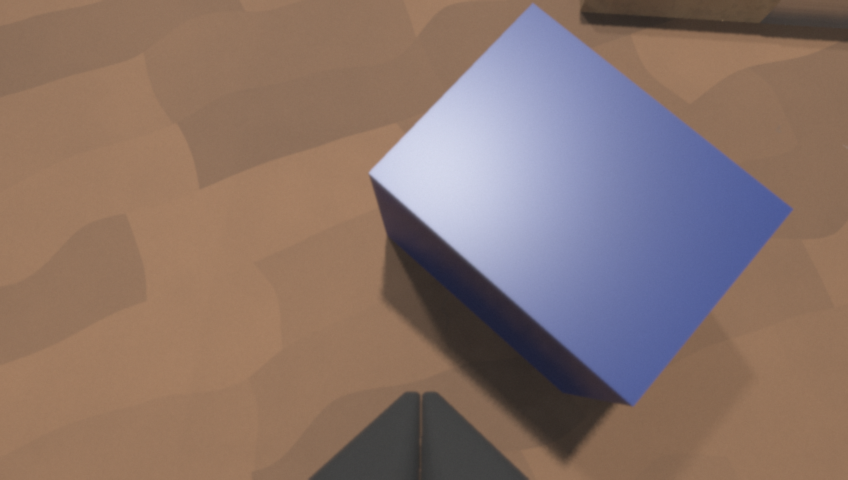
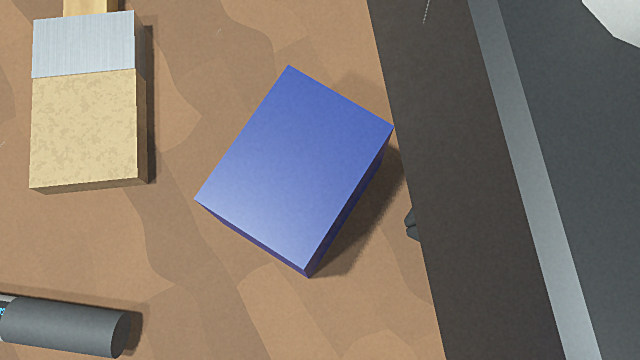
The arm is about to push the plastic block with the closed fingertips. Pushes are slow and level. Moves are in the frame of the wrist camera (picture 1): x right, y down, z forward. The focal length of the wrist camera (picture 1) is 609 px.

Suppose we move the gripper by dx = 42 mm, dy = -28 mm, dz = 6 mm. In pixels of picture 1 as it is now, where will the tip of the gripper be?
(658, 243)

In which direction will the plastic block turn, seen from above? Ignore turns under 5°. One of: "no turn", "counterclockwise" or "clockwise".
counterclockwise

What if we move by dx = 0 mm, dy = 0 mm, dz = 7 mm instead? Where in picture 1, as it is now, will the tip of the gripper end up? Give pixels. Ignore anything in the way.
(421, 398)
